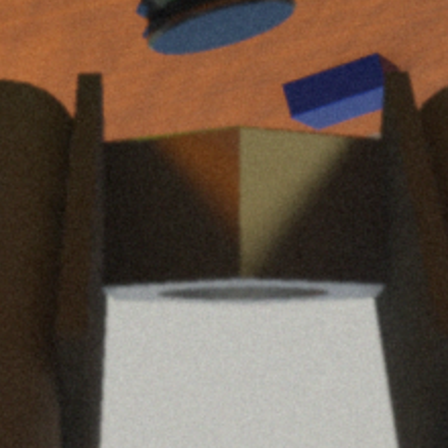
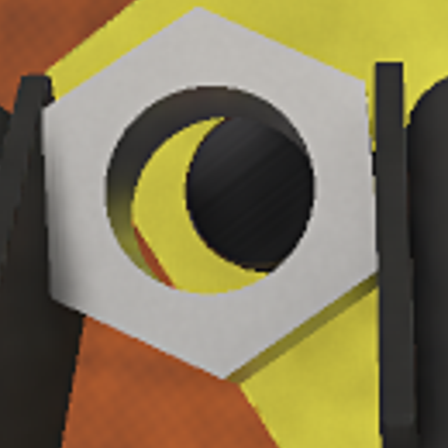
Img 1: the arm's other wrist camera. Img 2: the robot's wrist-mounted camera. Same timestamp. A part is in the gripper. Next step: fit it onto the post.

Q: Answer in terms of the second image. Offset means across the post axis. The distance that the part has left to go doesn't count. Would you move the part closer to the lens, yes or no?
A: No
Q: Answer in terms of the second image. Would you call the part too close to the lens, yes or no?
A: Yes
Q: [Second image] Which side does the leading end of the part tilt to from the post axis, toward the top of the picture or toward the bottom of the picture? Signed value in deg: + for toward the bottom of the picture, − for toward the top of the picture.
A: 6
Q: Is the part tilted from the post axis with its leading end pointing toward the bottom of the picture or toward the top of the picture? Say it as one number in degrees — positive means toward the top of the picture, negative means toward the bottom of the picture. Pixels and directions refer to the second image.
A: -6
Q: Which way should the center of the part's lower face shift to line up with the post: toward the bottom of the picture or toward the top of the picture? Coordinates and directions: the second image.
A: up
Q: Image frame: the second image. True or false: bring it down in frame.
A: False
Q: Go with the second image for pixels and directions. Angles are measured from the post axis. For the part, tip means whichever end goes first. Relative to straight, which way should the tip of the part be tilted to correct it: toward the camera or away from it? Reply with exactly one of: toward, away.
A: toward
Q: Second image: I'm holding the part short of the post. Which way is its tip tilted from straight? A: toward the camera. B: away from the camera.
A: B
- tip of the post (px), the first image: (223, 29)
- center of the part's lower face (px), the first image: (242, 151)
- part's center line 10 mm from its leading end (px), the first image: (243, 255)
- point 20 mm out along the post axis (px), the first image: (277, 222)
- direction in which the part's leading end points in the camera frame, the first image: [-0.01, -0.99, 0.13]
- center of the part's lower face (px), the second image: (228, 211)
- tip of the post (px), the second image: (259, 186)
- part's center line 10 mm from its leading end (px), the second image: (215, 195)
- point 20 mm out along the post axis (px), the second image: (177, 161)
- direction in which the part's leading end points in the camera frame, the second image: [0.00, 0.19, 0.98]
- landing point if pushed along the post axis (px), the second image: (277, 223)
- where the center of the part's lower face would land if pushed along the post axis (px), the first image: (206, 24)
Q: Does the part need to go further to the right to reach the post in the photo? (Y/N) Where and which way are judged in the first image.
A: Y
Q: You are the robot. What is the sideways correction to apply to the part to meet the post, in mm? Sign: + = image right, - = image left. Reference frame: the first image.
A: +1.4 mm
